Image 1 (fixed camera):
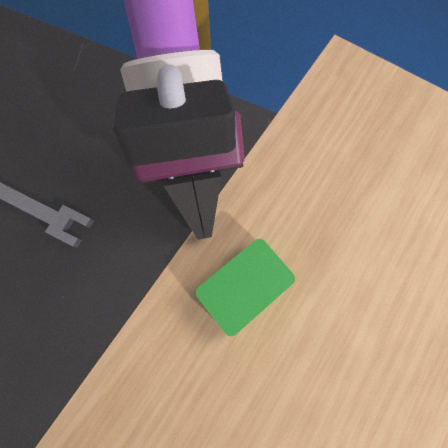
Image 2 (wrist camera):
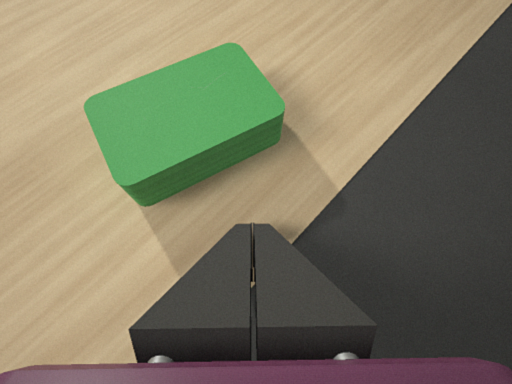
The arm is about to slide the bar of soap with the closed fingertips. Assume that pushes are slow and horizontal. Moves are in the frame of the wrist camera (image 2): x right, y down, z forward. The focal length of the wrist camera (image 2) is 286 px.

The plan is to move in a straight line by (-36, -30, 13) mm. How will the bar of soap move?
It slides, and turns clockwise by about 15° (seen from above).

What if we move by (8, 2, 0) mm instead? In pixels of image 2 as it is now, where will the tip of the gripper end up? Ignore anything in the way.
(270, 237)
